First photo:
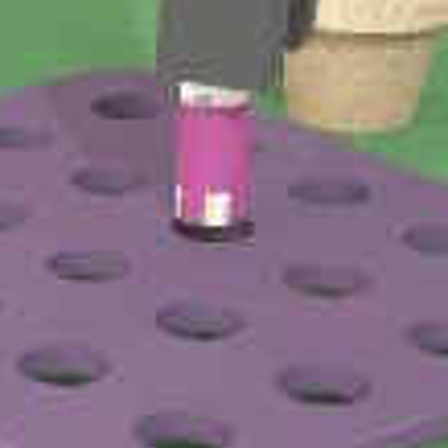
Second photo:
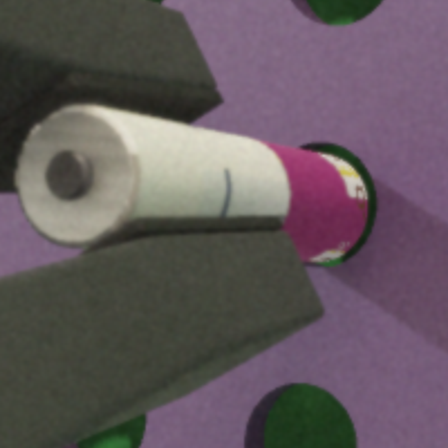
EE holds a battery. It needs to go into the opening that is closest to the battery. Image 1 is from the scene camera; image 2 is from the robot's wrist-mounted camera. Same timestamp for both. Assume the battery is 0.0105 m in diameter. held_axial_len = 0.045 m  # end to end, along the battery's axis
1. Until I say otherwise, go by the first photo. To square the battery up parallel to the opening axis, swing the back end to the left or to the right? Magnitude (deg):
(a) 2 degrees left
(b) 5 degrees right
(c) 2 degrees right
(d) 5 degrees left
c

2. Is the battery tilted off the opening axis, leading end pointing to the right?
yes

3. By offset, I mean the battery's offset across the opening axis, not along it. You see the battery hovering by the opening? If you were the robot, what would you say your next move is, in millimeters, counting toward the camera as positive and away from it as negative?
+0.9 mm

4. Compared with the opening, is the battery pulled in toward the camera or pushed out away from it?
Pushed out
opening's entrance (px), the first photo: [212, 227]
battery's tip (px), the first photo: [211, 213]
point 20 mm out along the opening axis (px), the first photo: [225, 97]
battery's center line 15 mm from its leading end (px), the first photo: [216, 116]
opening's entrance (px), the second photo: [319, 204]
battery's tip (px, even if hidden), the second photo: [319, 208]
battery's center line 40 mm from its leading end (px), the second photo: [103, 180]
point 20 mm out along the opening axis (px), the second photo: [220, 199]
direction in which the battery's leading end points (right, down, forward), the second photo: [0.34, 0.04, 0.94]
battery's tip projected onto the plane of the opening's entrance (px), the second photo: [327, 208]
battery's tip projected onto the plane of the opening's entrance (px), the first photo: [209, 224]

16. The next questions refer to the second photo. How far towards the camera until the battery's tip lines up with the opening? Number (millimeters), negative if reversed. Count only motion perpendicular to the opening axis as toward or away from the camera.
-0.9

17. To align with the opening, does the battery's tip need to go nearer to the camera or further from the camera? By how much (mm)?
further, 0.9 mm
